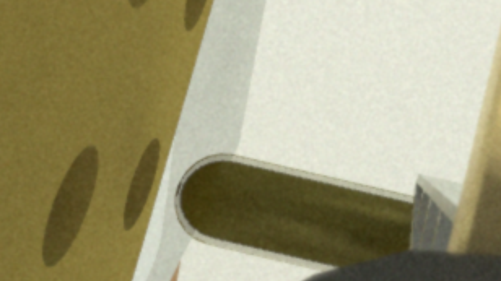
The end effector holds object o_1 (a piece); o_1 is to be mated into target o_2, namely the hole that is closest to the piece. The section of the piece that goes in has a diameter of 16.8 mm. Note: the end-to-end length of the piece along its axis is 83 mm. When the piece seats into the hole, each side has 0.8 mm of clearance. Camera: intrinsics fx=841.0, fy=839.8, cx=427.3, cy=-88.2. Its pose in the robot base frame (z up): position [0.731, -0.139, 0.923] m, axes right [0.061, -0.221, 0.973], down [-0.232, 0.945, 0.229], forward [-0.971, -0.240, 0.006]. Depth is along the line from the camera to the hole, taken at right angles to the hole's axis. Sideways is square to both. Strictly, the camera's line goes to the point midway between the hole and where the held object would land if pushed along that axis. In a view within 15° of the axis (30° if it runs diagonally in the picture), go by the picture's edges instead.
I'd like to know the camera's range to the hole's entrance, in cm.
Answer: 18.9 cm
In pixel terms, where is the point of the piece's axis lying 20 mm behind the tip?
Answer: [280, 212]
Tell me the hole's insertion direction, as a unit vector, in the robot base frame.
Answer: [0.00, 0.00, -1.00]
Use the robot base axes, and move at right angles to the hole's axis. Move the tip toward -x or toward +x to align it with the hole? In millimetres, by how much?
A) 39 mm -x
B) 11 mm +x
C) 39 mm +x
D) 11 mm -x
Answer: D
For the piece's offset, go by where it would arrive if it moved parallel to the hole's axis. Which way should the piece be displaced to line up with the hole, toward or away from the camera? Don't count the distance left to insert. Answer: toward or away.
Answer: away
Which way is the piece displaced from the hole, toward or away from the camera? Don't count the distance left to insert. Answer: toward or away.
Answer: toward
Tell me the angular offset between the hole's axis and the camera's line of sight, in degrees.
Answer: 77
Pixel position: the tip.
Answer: [178, 188]
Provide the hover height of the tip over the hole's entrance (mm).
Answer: 9
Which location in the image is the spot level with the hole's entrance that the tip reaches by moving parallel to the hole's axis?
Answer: [129, 177]
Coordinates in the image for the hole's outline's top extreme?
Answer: [157, 138]
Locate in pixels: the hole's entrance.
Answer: [142, 183]
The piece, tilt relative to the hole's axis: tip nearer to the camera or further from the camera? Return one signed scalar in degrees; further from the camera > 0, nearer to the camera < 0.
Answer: 0
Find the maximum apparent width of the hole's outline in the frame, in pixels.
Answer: 97
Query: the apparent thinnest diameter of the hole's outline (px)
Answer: 21
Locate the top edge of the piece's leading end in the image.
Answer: [181, 179]
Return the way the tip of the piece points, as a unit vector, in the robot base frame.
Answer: [0.00, 0.00, -1.00]
